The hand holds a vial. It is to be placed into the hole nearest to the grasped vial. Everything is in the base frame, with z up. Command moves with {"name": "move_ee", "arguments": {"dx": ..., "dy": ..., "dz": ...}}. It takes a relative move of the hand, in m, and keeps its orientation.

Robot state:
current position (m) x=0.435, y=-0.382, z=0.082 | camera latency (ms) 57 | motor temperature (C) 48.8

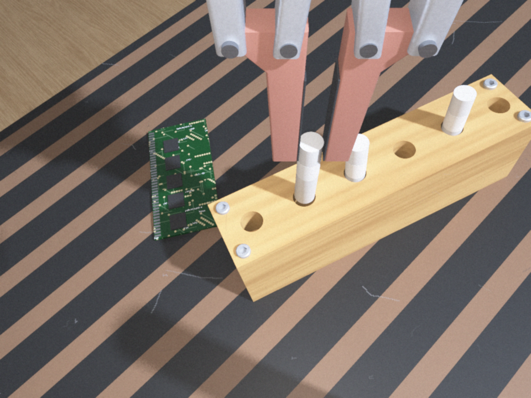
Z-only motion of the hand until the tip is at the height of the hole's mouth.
{"name": "move_ee", "arguments": {"dx": 0.000, "dy": 0.000, "dz": -0.001}}
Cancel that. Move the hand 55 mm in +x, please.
{"name": "move_ee", "arguments": {"dx": 0.055, "dy": 0.000, "dz": 0.000}}
